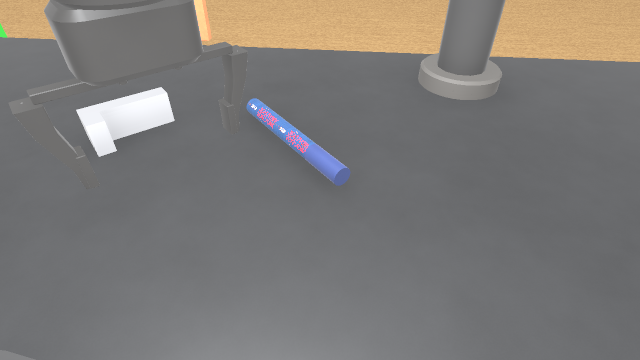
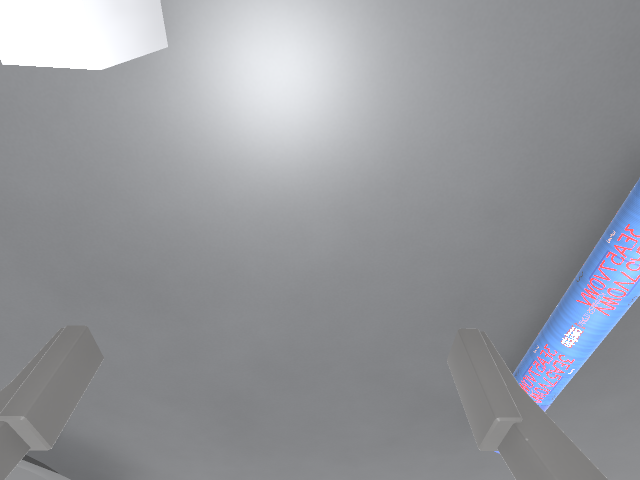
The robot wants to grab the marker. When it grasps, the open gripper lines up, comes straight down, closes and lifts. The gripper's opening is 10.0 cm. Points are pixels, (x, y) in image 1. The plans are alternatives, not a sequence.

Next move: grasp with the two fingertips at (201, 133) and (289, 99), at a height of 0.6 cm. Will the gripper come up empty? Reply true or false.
false

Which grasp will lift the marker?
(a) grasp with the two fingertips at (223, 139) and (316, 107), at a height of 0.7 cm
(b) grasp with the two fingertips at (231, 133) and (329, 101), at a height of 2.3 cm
(a)

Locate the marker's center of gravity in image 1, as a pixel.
(292, 136)

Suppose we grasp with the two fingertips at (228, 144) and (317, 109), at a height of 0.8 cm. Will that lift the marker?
Yes

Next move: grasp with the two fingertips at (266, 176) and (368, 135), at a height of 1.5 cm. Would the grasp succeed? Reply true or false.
false

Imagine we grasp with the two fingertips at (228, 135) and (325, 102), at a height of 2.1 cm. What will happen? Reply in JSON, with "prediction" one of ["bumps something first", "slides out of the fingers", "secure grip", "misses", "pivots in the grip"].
{"prediction": "misses"}

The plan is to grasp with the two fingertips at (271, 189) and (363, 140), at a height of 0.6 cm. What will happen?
It's held firmly, and lifts cleanly.

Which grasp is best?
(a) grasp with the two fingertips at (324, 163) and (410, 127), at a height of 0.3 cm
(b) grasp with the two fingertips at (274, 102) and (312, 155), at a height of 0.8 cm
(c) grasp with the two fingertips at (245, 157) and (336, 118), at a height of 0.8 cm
(c)

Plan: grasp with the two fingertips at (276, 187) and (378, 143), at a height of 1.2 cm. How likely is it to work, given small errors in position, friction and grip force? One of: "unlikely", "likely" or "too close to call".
too close to call
